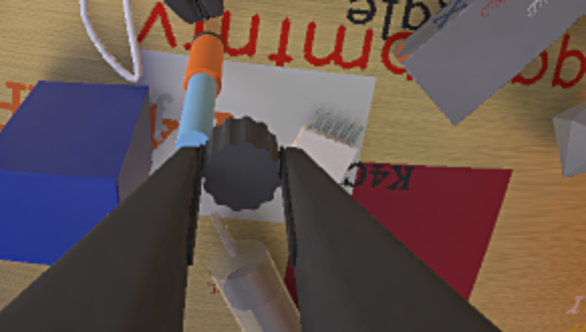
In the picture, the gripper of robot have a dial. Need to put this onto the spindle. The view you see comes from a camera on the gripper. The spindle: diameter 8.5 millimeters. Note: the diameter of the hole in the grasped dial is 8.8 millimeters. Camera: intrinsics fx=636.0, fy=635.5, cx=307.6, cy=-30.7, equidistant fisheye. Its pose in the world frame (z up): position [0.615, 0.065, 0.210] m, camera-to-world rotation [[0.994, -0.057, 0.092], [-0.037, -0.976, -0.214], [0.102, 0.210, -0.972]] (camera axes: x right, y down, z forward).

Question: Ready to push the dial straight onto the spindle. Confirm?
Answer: Not yet. Move the dial 11.2 mm to the left and 2.7 mm further from the camera. Then guide it straight on.
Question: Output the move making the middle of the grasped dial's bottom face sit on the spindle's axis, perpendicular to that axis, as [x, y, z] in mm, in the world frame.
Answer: [-11.5, -1.0, 0.0]
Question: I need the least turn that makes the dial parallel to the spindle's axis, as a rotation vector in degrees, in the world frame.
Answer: [2, 0, 0]
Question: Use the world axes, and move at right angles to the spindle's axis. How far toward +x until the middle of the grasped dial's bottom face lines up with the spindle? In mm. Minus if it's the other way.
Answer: -11.5
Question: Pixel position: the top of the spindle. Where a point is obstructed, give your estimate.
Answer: (193, 146)
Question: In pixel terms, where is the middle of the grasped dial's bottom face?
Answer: (241, 149)
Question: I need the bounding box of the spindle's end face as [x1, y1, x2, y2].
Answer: [176, 130, 211, 161]
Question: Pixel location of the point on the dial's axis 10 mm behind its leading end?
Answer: (241, 169)
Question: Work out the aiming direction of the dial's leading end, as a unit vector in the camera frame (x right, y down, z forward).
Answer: [-0.09, -0.18, 0.98]
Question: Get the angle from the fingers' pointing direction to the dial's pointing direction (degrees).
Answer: 0.0
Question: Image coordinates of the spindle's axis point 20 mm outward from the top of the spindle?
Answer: (188, 190)
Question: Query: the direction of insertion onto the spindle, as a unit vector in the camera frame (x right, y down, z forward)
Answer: [-0.10, -0.21, 0.97]
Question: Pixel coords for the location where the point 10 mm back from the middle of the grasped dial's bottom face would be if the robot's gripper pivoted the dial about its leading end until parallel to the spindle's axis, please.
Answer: (242, 170)
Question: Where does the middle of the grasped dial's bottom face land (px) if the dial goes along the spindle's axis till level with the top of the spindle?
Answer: (241, 140)
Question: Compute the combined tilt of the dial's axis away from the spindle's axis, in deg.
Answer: 2.1
